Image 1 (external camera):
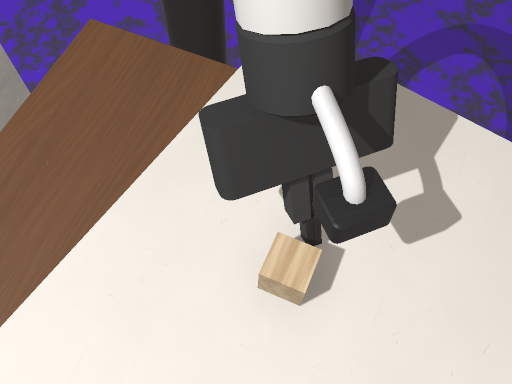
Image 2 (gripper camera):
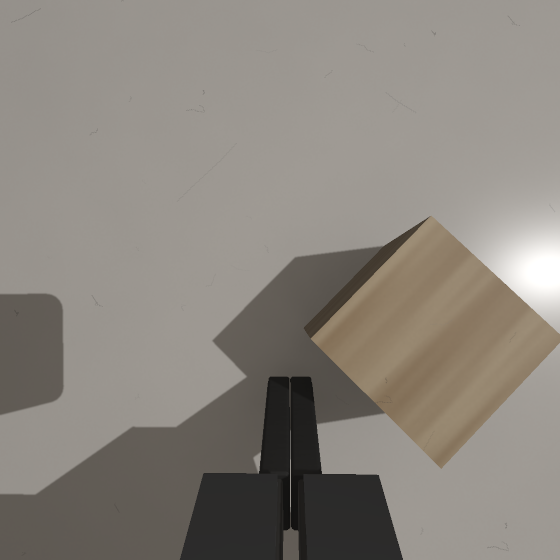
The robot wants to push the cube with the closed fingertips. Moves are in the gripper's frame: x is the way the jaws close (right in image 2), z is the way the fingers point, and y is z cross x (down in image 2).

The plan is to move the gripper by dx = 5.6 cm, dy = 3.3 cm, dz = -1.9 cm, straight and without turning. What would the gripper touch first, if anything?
Nothing

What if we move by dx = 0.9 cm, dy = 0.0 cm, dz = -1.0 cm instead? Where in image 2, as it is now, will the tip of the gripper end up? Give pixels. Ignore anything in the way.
(322, 423)

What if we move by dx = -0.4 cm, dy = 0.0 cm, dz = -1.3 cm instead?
(276, 430)

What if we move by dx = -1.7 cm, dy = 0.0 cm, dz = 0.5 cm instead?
(238, 388)
